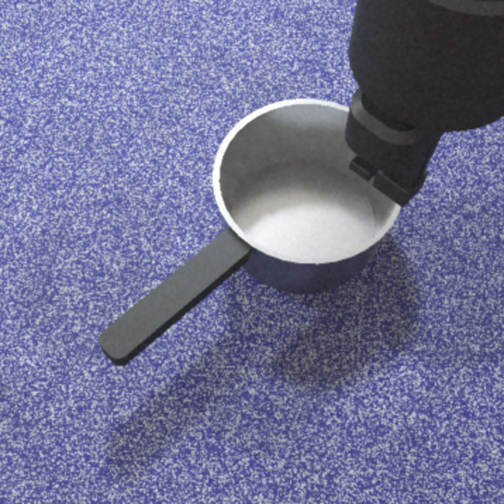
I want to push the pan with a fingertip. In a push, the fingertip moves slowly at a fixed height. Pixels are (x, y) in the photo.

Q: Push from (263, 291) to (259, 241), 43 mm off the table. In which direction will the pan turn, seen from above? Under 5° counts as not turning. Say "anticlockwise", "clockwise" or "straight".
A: clockwise
